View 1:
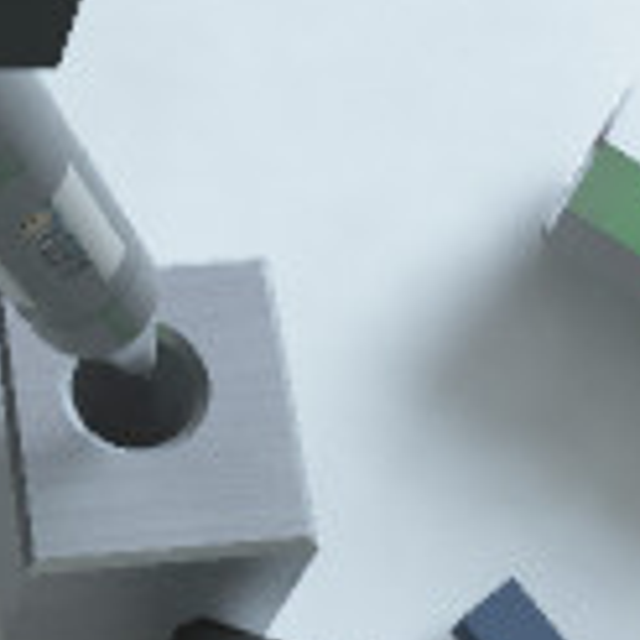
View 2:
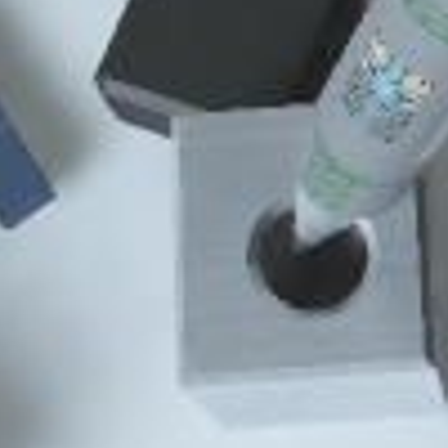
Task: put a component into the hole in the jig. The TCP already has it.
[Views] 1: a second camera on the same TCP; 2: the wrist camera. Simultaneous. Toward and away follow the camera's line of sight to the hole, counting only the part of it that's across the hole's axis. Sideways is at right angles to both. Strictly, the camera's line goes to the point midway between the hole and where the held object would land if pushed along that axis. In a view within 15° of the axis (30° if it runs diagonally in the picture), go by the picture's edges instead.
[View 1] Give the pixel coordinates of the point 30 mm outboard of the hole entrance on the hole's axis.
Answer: (164, 289)

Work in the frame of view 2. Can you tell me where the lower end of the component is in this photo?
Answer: (298, 247)

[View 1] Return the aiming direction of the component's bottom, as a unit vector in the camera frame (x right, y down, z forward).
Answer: [0.33, 0.18, 0.92]

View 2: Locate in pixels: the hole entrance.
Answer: (312, 254)

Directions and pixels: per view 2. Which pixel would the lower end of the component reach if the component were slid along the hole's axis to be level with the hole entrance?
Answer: (301, 253)

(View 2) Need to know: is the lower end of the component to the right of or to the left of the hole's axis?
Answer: left

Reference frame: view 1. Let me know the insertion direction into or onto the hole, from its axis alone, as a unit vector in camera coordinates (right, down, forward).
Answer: [0.01, 0.30, 0.95]

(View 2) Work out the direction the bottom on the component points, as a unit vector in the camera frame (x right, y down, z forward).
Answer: [-0.38, 0.29, 0.88]

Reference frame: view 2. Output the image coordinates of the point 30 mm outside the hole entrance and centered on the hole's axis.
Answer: (286, 201)

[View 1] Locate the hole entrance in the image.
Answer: (135, 386)

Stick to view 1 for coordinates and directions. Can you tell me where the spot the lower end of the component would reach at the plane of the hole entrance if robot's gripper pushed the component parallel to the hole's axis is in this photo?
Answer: (147, 386)

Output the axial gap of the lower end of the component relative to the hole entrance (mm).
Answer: 4.0

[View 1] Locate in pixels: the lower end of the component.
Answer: (151, 374)

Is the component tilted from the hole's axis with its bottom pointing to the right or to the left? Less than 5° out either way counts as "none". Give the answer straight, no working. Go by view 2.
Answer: left

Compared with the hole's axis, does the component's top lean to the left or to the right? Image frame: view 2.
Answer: right
